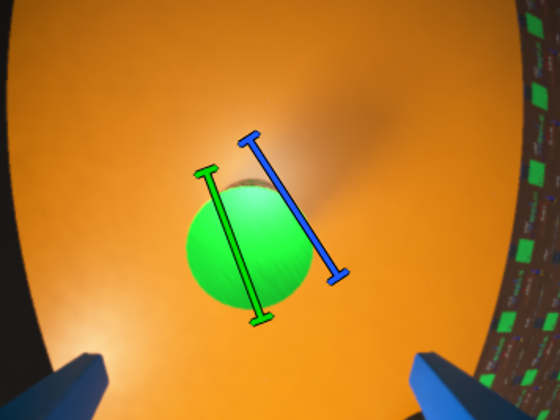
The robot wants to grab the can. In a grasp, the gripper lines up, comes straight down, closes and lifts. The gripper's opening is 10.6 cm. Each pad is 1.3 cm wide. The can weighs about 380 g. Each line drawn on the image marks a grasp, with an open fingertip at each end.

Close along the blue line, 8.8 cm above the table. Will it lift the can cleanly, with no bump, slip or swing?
No.
